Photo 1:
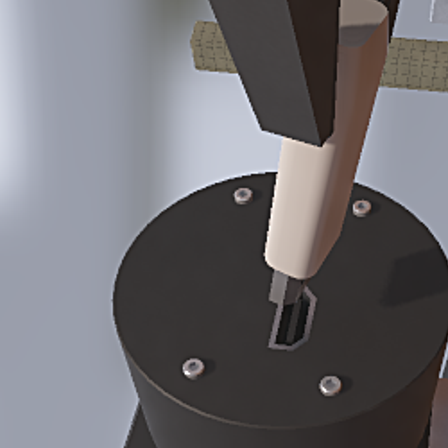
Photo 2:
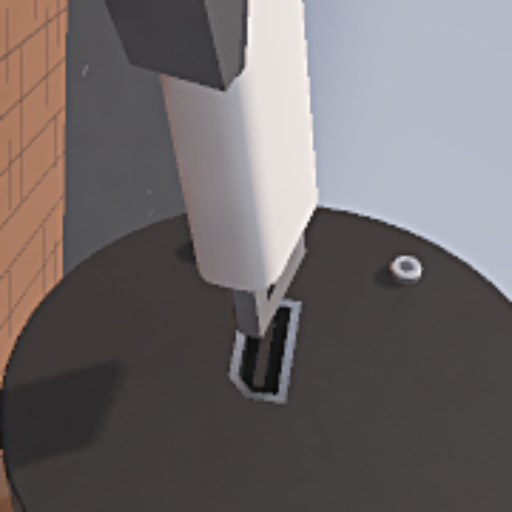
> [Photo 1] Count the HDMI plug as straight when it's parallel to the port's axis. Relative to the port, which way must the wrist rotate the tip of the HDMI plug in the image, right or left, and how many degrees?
Right, 10 degrees
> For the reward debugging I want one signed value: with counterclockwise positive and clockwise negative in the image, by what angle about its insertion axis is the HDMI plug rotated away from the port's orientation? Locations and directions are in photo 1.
-15°
